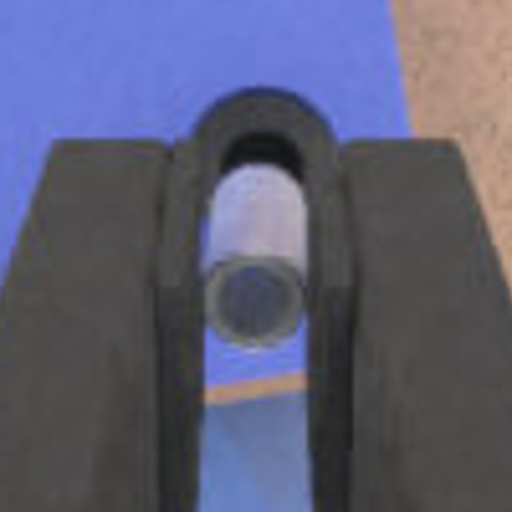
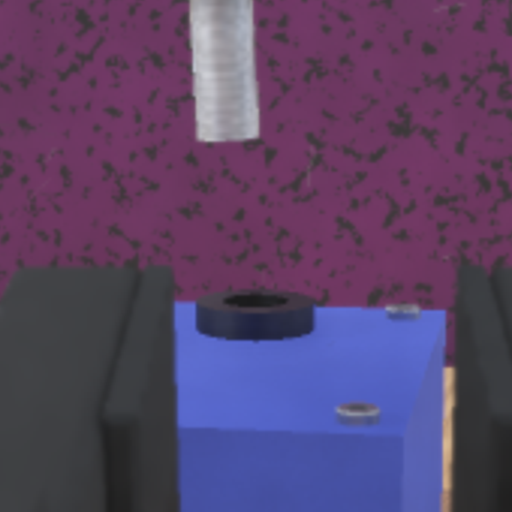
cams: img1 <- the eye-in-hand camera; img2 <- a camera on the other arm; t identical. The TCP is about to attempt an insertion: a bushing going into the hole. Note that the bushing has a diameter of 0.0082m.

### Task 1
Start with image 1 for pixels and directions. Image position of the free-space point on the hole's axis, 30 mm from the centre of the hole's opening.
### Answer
(263, 279)

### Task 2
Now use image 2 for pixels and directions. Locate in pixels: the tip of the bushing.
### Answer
(228, 137)

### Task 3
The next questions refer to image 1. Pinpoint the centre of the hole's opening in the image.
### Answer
(262, 170)

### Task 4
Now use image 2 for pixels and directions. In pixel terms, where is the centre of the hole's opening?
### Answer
(255, 300)

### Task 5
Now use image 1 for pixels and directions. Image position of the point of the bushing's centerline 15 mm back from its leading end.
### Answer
(256, 261)

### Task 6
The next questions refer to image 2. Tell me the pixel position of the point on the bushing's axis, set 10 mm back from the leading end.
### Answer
(224, 61)

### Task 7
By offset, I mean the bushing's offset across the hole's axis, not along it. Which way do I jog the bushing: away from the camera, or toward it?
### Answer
toward

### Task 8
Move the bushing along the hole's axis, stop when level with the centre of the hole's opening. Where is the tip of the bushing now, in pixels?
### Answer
(229, 299)

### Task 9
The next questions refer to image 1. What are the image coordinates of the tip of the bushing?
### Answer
(258, 209)

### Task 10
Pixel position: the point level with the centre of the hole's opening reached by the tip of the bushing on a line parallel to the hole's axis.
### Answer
(258, 137)

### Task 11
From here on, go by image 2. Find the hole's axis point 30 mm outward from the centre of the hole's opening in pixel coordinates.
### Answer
(255, 75)

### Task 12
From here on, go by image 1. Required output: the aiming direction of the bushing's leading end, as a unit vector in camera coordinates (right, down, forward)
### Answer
[0.01, -0.28, 0.96]

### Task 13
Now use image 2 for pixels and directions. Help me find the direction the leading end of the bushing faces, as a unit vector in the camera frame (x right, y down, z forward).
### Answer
[0.05, 0.98, 0.21]

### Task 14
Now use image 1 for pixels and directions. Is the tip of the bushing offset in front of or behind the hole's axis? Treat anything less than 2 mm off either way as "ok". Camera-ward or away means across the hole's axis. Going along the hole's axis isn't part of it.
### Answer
In front
